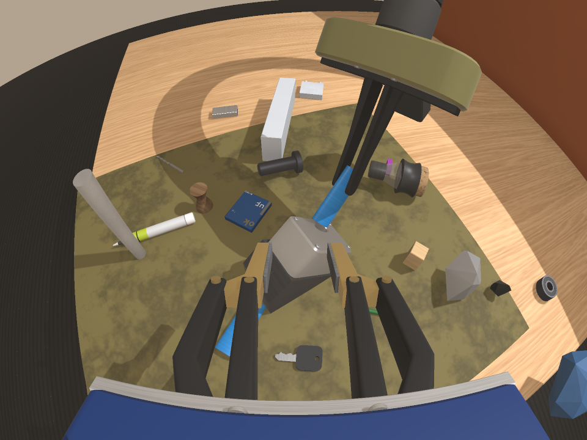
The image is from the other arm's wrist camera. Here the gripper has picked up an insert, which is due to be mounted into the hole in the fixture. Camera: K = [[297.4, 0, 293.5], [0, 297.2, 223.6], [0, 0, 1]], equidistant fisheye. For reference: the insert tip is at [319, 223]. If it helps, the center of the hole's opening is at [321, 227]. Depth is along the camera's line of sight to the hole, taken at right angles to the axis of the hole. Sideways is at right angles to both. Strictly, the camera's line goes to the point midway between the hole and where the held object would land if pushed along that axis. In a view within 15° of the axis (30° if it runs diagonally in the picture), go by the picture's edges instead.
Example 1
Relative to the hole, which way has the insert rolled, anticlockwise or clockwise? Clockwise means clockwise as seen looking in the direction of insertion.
clockwise
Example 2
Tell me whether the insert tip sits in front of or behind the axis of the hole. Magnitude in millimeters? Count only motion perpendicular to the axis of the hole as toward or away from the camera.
Unclear from this view: probably between 6.0 mm in front and 6.0 mm behind. A closer look or another angle would help.
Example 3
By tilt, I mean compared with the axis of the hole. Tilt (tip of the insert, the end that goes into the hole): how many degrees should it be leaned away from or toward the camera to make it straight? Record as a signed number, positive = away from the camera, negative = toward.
14°
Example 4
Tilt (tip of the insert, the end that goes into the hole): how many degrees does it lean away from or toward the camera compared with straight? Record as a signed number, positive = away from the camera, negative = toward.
-14°
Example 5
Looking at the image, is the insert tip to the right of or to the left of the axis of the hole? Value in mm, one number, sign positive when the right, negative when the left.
-4.2
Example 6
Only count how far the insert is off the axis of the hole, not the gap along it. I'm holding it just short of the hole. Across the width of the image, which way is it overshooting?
To the left.
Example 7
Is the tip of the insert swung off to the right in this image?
Yes.
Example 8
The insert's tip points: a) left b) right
b
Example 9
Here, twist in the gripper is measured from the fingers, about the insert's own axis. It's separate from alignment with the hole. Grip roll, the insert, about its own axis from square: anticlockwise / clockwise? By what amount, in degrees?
clockwise, 24°
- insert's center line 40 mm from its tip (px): [343, 186]
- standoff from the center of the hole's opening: 1.4 mm
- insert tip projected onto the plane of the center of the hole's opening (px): [318, 224]
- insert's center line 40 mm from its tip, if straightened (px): [348, 191]
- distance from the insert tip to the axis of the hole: 4.5 mm
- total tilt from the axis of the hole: 16°
